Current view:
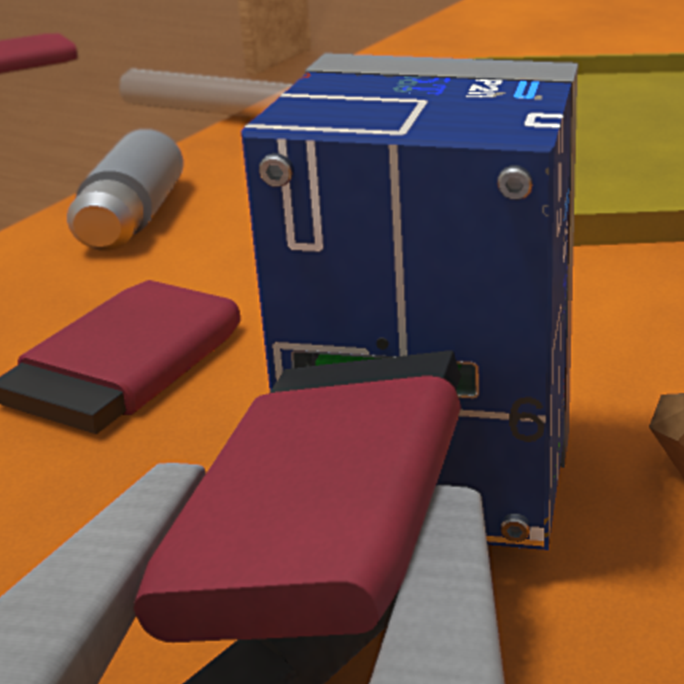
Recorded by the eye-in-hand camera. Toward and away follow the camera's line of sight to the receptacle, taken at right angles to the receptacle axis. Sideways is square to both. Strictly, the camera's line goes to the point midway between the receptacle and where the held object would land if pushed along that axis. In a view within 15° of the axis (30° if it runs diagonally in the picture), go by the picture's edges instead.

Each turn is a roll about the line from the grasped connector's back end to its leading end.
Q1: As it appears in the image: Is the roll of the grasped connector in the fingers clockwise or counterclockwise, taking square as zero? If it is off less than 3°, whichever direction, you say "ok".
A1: counterclockwise
